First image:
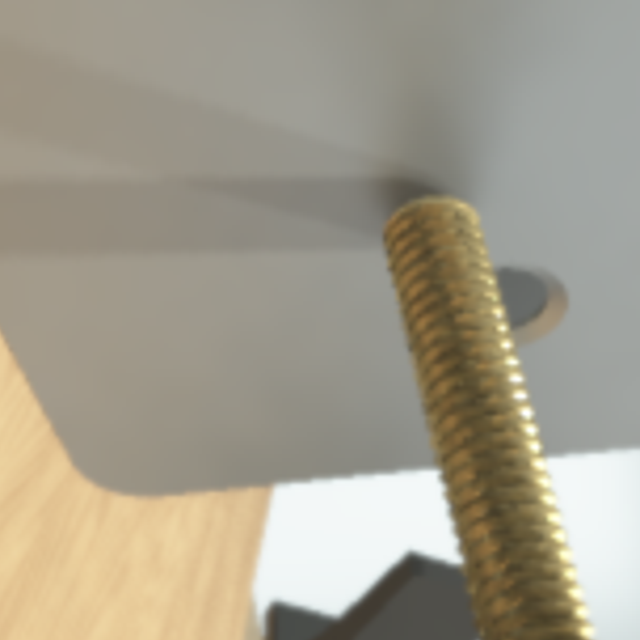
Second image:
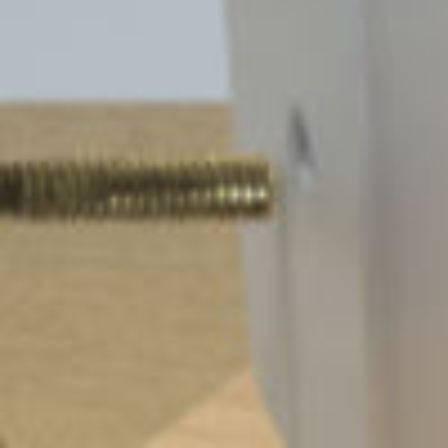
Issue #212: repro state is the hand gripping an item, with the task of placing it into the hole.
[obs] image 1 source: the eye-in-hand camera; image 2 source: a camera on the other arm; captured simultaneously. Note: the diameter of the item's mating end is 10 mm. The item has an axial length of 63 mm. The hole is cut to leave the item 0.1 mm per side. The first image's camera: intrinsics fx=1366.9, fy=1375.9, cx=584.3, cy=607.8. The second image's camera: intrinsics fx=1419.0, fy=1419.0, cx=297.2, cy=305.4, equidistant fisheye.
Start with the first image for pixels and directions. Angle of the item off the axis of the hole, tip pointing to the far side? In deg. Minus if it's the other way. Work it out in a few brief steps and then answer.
If it were straight, the item would be seen about 47° from end-on
It's seen about 51° from end-on
Its back end leans 51 - 47 = 4° to the far side, so its tip points to the near side
Answer: -4

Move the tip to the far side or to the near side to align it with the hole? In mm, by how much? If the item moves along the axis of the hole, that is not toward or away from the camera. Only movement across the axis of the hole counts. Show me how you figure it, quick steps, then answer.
The first image: tip at (430, 228), hole at (503, 307)
The second image: tip at (268, 188), hole at (299, 156)
Let g be the gap along the axis, d the offset away from the first image's camera, and s the offset to the right in the first image
s ≈ -6.4 mm
In the first image it looks -8.4 mm out along the axis: 0.77 g + 0.64 d + 0.02 s = -8.4
In the second image it looks 4.7 mm out along the axis: 0.98 g - 0.18 d - 0.03 s = 4.7
Solving: g = 1.8 mm, d = -15.1 mm
Answer: far side, 15.1 mm

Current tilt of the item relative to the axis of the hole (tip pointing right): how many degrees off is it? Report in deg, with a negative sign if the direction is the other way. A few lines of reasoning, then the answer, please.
Tip at (430, 228)
30 mm back along its center line: (499, 493)
If it were straight, that would be at (458, 486)
The difference has a component of 38.6 px right
At about 11.28 px/mm, that's 38.6 / 11.28 = 3.4 mm
Its back end leans asin(3.4 / 30) = 7° that way, so its tip points left
Answer: -7

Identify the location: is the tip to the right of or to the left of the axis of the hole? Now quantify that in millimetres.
left, 6.4 mm

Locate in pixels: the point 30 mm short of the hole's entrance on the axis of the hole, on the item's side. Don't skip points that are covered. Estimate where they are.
(536, 545)

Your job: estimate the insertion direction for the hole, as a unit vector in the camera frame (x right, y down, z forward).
[-0.14, -0.88, 0.46]

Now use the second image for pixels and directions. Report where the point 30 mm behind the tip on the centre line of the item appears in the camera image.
(54, 189)

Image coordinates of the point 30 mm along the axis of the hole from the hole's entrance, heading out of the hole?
(67, 181)

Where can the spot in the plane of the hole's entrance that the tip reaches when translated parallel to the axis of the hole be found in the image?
(281, 186)

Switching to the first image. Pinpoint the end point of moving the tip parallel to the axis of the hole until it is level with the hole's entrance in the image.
(428, 214)
